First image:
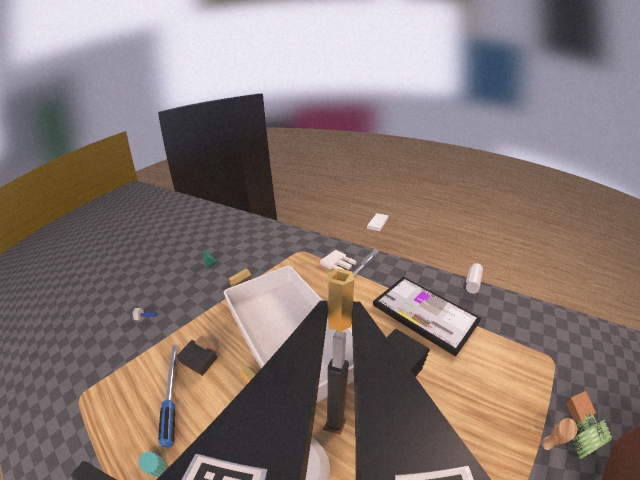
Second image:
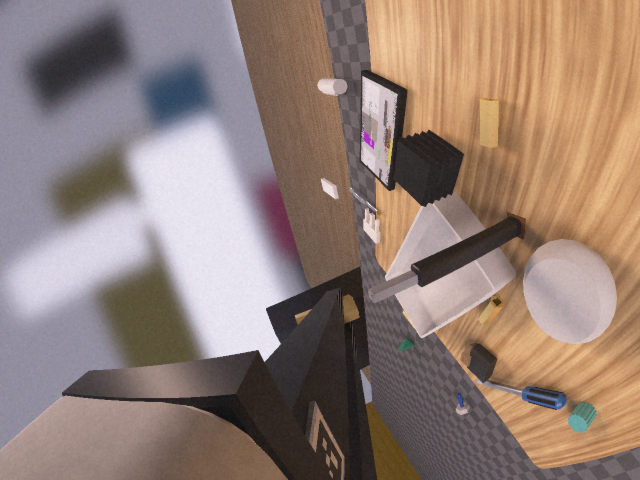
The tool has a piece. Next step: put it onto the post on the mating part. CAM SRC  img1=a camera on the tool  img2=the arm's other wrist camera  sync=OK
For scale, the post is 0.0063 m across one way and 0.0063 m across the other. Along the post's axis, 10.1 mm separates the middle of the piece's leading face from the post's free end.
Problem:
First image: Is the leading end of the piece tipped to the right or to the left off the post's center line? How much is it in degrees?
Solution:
0°
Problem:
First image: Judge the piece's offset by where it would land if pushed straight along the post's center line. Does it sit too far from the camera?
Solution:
No.
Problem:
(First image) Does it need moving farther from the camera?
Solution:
Yes.
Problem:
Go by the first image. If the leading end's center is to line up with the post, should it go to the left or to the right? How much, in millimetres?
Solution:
0 mm
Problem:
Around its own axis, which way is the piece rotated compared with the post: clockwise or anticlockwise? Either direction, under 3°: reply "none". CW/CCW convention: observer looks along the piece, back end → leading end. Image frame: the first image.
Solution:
clockwise
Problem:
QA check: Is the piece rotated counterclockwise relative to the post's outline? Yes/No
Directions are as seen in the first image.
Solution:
No
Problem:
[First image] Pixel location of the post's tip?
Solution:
(339, 333)
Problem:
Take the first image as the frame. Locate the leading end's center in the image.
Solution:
(339, 323)
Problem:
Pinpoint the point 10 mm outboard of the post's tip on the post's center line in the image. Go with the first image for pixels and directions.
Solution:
(340, 321)
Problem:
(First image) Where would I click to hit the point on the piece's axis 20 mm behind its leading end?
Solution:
(340, 294)
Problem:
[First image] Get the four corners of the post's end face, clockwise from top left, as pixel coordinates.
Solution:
(336, 329), (345, 331), (342, 337), (333, 335)
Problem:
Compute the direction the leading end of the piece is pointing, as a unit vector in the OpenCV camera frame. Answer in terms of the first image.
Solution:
[0.02, 0.89, 0.45]
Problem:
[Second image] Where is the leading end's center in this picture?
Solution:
(354, 305)
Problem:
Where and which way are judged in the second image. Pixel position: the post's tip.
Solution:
(370, 296)
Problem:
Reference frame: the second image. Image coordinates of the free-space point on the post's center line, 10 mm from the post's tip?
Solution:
(353, 303)
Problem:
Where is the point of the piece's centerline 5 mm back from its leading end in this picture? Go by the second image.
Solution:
(345, 309)
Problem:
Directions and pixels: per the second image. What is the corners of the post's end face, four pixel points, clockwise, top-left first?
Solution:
(367, 290), (371, 295), (372, 302), (368, 297)
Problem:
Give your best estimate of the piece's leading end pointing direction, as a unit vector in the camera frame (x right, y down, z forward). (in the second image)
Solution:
[0.93, -0.34, 0.14]
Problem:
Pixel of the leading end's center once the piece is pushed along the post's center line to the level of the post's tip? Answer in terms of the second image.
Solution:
(371, 298)
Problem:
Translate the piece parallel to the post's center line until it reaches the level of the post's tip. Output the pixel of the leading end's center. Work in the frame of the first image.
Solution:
(338, 335)
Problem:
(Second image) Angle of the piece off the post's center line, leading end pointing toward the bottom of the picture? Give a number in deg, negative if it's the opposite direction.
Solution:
0
